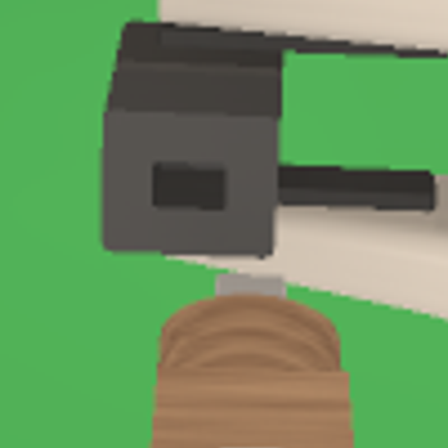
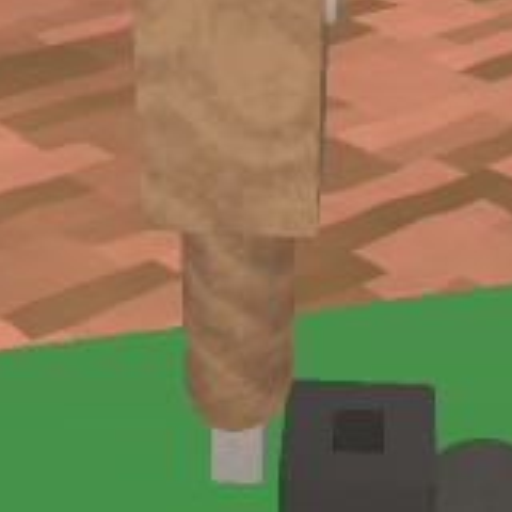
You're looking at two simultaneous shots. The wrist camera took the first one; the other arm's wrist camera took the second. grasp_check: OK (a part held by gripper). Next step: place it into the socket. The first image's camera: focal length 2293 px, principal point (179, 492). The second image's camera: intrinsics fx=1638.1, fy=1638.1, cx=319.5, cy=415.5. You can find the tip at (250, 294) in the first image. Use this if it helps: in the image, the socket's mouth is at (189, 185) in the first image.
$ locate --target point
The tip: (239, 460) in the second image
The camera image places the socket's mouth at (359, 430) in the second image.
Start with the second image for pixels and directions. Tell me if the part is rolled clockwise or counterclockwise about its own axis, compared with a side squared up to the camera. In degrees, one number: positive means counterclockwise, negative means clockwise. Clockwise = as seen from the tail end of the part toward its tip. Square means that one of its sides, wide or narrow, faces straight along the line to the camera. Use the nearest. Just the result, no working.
-5
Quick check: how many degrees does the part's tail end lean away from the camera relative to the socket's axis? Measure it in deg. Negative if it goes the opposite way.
-2
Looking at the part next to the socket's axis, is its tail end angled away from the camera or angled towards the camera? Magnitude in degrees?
2° towards
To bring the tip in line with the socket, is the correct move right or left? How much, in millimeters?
9.9 mm right
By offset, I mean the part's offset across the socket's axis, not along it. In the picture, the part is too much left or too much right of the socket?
Too much left
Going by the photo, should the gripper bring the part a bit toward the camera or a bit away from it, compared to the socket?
A bit away from the camera, 5.1 mm.
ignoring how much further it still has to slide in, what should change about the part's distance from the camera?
make it farther
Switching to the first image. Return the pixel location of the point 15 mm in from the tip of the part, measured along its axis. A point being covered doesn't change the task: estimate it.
(249, 375)
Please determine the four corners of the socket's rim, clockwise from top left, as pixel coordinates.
(153, 160), (227, 164), (225, 210), (152, 207)
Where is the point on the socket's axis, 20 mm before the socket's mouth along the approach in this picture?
(176, 289)
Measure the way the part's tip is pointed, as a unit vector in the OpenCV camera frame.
[0.03, -0.51, 0.86]
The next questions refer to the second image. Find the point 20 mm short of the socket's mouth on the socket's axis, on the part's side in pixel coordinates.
(367, 220)
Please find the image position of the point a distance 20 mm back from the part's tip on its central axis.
(238, 249)
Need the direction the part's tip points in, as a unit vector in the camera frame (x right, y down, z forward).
[-0.02, 0.80, 0.60]
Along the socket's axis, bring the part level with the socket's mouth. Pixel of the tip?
(239, 465)
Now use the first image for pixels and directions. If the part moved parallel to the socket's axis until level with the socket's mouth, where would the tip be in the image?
(250, 292)
